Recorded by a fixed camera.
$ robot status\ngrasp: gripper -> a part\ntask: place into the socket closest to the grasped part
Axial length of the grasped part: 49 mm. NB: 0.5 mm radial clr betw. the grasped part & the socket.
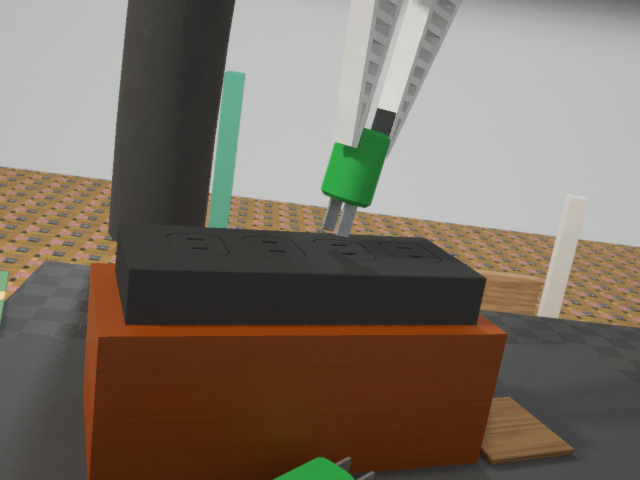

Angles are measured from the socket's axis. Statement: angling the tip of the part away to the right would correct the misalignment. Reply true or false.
true
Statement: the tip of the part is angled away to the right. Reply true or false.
false
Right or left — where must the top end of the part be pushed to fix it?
It must be pushed to the left.
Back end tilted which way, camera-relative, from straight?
Away from the camera.
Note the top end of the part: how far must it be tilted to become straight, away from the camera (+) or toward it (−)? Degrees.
-9°
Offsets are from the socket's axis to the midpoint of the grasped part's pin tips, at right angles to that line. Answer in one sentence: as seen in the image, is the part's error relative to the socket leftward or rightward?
Its error is leftward.
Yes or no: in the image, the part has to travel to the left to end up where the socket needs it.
No
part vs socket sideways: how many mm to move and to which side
5.7 mm, right
